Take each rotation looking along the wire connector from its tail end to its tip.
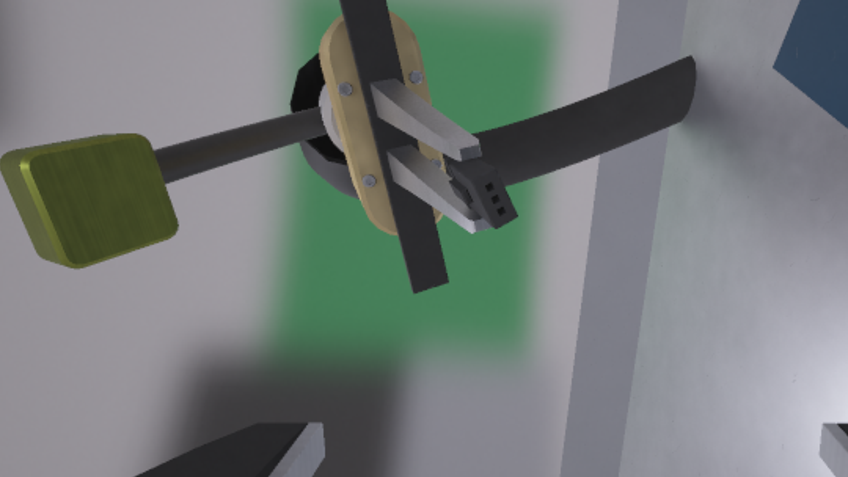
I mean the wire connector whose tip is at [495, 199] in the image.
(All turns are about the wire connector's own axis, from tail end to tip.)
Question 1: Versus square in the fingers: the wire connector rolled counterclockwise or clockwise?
Clockwise
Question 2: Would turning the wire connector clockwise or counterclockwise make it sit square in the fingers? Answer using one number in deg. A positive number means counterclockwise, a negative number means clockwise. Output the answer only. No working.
15
